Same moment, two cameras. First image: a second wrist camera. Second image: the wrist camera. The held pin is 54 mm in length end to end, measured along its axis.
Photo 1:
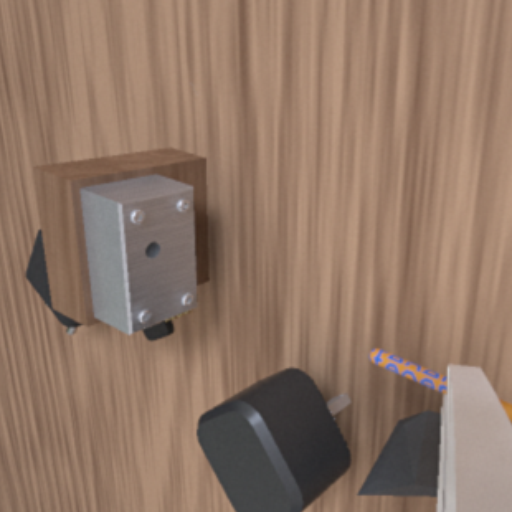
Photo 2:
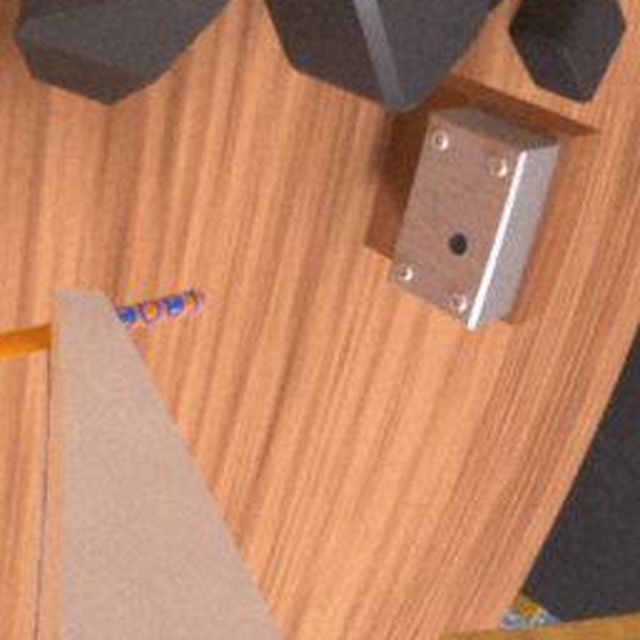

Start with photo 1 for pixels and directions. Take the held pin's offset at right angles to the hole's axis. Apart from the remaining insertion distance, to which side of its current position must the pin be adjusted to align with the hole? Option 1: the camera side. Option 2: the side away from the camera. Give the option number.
1

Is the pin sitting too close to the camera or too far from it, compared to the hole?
Too far

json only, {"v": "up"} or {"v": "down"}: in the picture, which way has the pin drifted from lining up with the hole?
{"v": "down"}

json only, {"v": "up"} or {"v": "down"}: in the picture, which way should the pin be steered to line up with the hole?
{"v": "up"}
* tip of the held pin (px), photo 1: (370, 353)
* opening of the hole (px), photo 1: (153, 250)
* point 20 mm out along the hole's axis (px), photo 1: (194, 267)
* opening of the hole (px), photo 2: (457, 244)
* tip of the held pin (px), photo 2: (202, 299)
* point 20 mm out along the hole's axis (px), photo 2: (413, 257)
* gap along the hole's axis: 88.8 mm
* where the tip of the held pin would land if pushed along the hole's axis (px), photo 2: (462, 229)
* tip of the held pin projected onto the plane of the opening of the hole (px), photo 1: (153, 261)

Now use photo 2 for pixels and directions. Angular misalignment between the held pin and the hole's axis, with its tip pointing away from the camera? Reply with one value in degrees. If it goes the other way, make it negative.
0

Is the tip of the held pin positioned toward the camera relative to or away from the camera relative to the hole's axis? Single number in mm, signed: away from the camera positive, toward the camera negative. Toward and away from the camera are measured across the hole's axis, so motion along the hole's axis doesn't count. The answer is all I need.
-2.5

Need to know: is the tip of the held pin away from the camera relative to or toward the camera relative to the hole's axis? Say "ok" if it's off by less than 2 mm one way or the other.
toward
